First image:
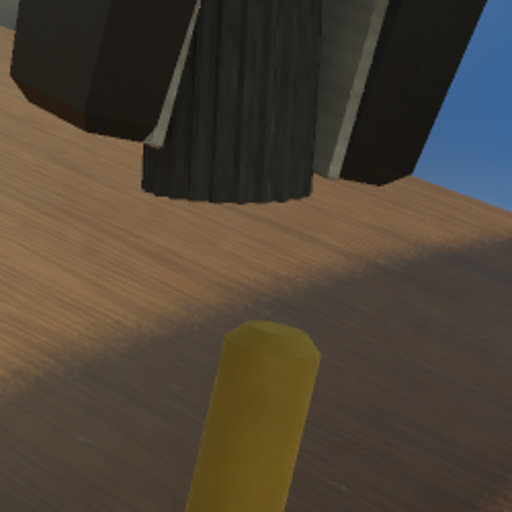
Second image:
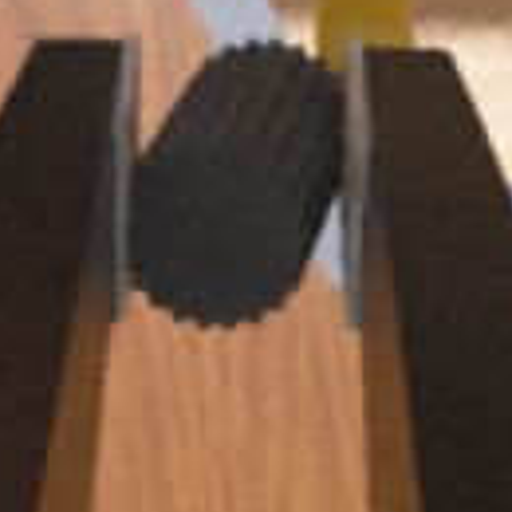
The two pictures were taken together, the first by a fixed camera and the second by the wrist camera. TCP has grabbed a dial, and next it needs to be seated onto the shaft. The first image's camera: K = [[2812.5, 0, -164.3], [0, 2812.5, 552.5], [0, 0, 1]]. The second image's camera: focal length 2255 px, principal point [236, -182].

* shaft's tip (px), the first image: [276, 328]
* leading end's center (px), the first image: [226, 190]
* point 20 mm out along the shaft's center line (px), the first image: [328, 105]
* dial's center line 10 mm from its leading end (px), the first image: [232, 74]
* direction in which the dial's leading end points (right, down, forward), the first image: [-0.01, 0.96, 0.28]
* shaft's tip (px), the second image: [363, 75]
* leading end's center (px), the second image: [270, 121]
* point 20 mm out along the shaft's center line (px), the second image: [362, 186]
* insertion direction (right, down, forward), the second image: [0.06, -0.32, 0.94]
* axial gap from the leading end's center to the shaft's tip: 11.4 mm
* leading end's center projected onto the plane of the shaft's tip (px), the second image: [276, 61]
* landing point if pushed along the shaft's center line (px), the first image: [197, 317]
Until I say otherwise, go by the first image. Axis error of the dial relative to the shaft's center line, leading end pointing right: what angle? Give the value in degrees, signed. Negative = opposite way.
+10
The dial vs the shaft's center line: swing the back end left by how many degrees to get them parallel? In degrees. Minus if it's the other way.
-10
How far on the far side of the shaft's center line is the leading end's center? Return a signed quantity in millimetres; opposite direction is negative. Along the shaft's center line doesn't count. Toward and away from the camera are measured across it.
-3.0
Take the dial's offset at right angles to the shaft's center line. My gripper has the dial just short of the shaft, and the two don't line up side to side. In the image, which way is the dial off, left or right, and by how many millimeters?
Left, 7.0 mm
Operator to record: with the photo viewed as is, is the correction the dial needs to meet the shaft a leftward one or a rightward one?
Rightward
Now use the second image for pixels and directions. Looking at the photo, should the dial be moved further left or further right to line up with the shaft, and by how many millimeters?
Further right, 7.5 mm
